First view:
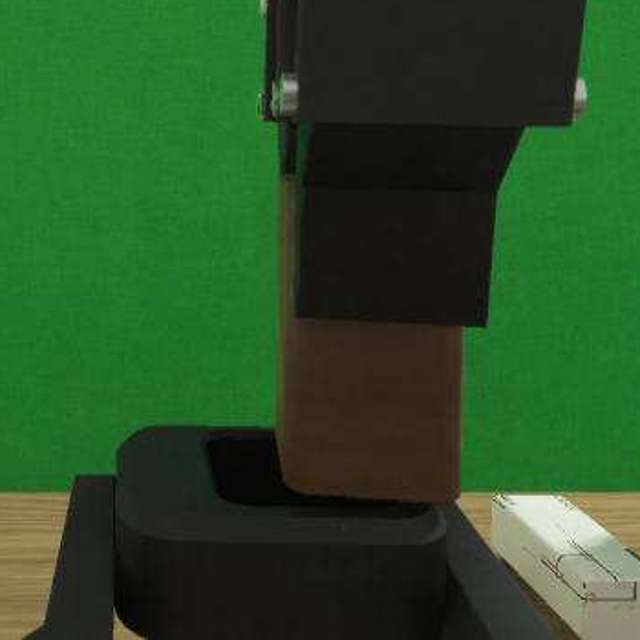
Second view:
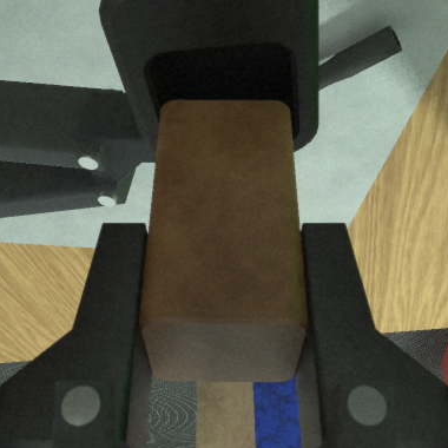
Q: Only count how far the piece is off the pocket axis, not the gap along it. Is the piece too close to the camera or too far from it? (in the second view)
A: Too far
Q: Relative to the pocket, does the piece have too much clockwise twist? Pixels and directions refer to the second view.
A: Yes.
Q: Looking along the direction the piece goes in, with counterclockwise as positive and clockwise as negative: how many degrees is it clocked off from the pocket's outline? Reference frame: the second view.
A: -7°
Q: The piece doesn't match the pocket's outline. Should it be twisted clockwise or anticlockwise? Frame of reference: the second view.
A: anticlockwise
